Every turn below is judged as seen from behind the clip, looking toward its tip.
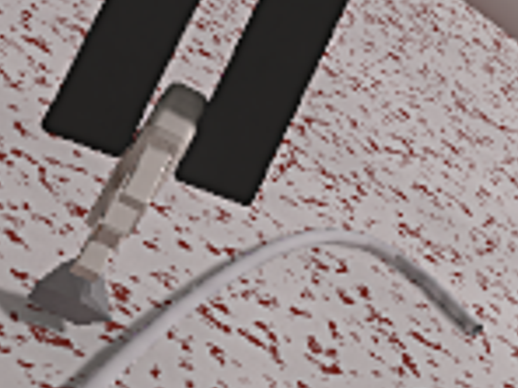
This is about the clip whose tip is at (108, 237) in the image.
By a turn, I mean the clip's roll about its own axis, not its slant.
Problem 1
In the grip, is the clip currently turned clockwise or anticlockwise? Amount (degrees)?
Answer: 6 degrees anticlockwise
